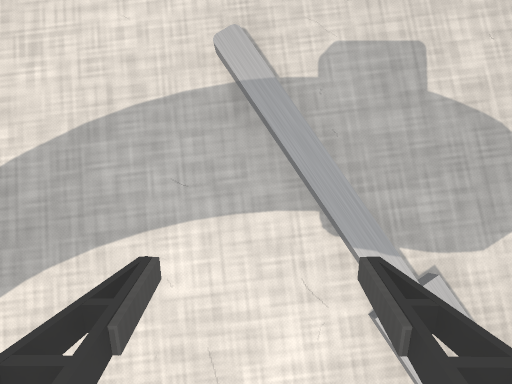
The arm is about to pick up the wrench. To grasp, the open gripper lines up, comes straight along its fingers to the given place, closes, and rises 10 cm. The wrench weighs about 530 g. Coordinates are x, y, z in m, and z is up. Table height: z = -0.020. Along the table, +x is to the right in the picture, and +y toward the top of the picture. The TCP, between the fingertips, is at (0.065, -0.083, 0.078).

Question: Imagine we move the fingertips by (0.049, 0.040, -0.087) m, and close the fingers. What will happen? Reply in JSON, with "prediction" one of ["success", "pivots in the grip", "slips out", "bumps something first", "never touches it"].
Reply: {"prediction": "slips out"}

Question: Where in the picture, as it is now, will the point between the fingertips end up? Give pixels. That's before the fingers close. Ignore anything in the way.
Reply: (340, 186)

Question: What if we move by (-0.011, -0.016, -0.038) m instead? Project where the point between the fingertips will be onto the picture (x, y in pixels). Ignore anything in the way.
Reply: (232, 299)

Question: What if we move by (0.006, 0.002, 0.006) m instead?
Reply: (278, 263)

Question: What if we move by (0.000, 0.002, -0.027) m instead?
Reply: (259, 257)

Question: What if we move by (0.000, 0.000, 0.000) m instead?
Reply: (259, 268)

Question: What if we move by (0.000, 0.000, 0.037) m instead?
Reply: (259, 284)

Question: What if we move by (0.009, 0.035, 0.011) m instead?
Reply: (288, 149)

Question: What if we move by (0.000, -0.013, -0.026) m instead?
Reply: (259, 295)

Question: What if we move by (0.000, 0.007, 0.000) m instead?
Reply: (259, 246)
